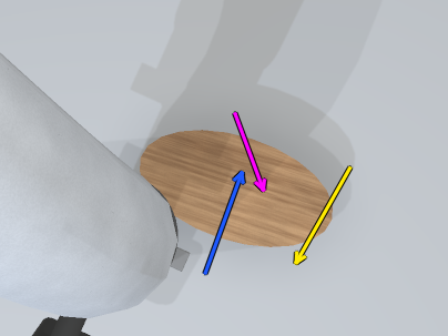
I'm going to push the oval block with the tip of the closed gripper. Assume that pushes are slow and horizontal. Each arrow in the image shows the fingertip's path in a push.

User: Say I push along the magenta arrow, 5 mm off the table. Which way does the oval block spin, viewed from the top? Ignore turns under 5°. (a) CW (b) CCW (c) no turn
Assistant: a
